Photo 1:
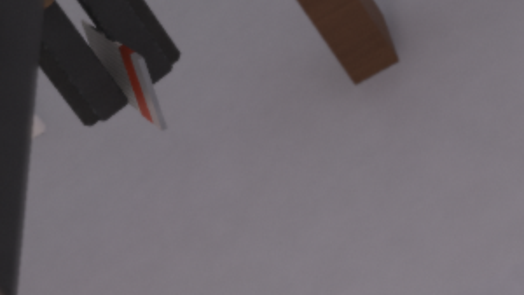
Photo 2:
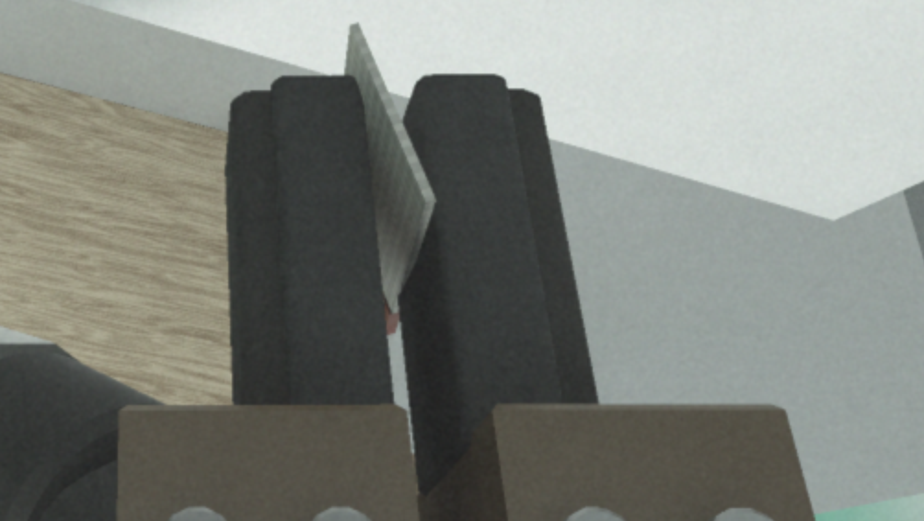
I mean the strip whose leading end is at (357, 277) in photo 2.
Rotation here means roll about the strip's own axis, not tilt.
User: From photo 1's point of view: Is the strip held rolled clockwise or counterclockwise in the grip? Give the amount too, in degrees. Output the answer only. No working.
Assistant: clockwise, 15 degrees

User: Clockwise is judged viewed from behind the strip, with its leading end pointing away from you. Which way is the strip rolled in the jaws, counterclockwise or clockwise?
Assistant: counterclockwise
